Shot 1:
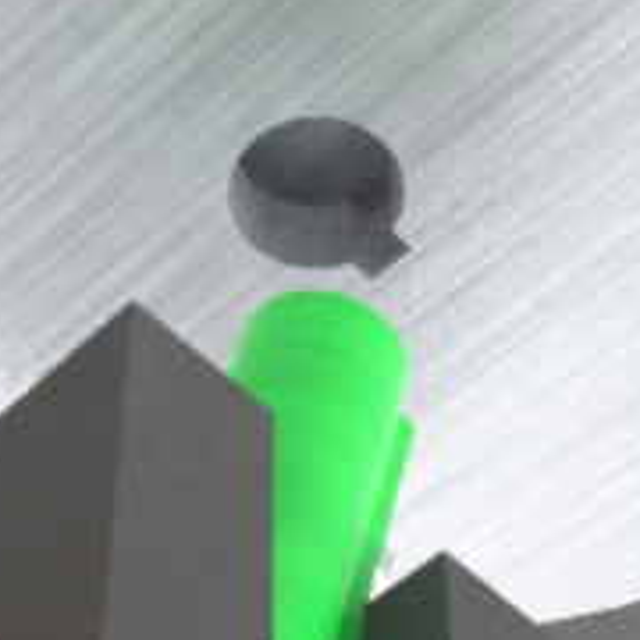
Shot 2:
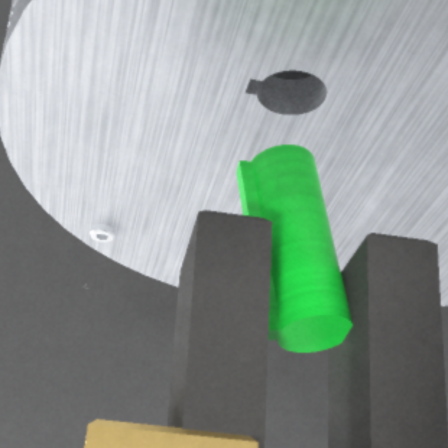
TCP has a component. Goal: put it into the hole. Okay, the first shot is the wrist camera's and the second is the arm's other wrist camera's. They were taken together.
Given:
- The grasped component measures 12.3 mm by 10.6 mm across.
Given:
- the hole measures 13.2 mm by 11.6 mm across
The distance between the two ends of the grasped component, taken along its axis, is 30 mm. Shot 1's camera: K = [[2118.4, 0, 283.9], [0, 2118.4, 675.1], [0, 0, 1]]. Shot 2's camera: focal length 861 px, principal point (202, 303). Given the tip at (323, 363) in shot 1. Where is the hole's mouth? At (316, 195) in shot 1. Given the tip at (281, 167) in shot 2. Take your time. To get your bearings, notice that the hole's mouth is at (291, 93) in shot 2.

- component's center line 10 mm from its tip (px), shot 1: (289, 464)
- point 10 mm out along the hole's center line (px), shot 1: (317, 284)
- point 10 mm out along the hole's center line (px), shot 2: (290, 144)
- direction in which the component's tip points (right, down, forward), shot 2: [-0.11, -0.85, 0.51]
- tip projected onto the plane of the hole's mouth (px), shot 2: (283, 87)
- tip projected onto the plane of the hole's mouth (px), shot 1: (321, 220)

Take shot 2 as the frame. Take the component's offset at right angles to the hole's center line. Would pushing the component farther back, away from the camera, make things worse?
No

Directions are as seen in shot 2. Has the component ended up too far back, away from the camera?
No

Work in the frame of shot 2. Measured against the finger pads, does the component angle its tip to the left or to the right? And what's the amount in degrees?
left, 9°

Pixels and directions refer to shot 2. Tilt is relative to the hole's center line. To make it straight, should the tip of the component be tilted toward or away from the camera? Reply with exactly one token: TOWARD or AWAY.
TOWARD

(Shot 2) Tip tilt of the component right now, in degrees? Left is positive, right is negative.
+10°

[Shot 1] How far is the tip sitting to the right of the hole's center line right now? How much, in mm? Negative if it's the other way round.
0
